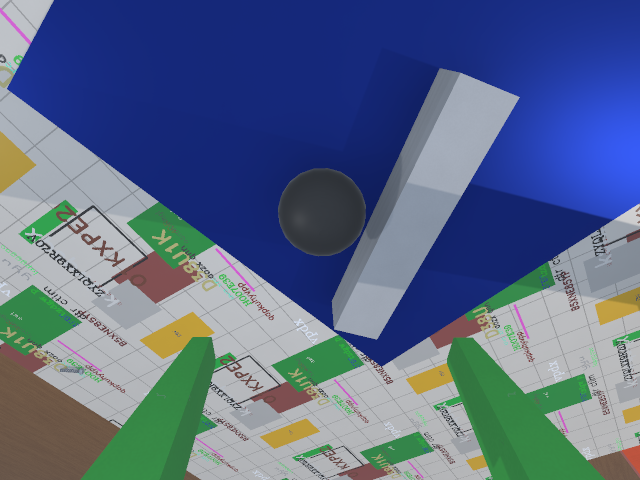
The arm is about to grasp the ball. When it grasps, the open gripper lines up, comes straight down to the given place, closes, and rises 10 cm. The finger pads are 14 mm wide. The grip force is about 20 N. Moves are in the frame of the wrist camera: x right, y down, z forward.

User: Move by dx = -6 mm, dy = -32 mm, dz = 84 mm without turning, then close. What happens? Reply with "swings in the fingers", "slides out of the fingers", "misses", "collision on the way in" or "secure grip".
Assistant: slides out of the fingers

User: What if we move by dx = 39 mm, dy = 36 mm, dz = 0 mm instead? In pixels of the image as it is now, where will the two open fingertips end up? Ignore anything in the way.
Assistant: (318, 446) and (552, 444)

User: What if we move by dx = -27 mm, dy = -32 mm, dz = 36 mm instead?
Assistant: (180, 258) and (366, 260)
